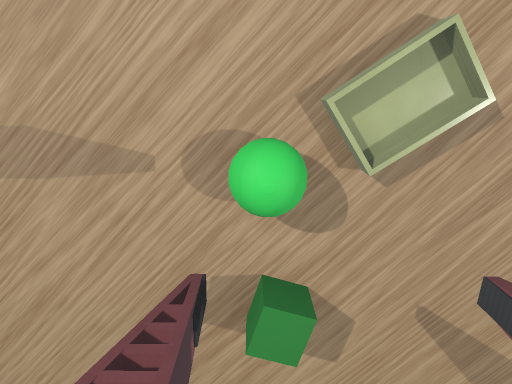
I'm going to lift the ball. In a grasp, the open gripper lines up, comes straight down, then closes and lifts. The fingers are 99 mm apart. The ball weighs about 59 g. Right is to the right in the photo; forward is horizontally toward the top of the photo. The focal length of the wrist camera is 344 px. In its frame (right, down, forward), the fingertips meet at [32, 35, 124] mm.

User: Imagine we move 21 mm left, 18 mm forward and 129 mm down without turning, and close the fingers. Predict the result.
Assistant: It's held firmly, and lifts cleanly.

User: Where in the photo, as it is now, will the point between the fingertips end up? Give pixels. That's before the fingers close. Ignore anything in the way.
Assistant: [268, 163]

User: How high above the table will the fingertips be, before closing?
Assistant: 34 mm

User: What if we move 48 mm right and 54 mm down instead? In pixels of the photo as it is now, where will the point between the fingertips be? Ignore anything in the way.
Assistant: [409, 228]

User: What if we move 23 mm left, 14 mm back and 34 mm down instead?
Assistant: [274, 273]
